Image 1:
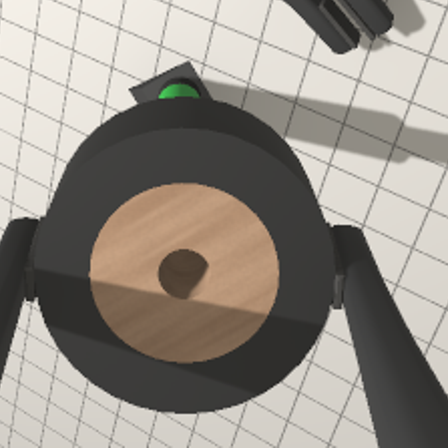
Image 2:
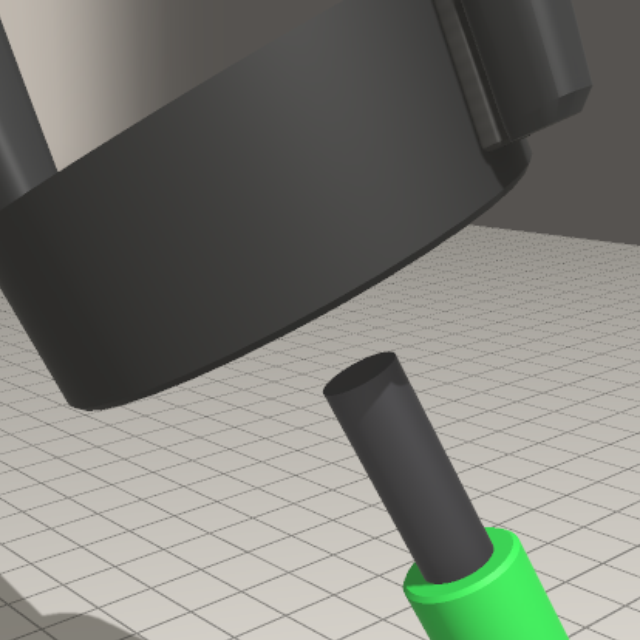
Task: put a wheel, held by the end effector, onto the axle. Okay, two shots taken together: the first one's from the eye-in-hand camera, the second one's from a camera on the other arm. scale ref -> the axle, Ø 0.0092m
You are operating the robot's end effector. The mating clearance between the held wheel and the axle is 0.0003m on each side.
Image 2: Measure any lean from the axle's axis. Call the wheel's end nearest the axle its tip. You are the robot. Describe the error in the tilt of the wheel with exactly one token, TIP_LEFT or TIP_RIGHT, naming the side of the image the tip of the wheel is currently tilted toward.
TIP_LEFT
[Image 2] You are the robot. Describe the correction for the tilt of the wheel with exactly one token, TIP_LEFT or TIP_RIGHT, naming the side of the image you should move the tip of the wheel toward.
TIP_RIGHT
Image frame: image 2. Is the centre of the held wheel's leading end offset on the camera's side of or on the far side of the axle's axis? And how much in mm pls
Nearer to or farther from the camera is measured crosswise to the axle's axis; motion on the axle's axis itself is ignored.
far side, 0.2 mm
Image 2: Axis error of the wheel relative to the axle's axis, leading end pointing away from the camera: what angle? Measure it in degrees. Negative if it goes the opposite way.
-2
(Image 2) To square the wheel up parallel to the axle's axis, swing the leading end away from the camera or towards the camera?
away
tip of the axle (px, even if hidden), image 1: (175, 206)
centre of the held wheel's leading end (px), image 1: (184, 223)
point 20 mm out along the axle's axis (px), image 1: (174, 242)
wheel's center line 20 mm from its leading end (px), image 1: (184, 270)
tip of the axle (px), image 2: (358, 373)
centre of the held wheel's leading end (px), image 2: (287, 284)
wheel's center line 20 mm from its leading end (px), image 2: (203, 114)
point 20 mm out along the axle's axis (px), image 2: (275, 216)
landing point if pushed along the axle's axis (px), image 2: (340, 382)
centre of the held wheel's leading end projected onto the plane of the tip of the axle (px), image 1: (184, 201)
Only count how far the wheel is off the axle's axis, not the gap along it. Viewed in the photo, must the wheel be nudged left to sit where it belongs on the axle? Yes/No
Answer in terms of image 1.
Yes
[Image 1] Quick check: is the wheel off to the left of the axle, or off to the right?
It's off to the right.
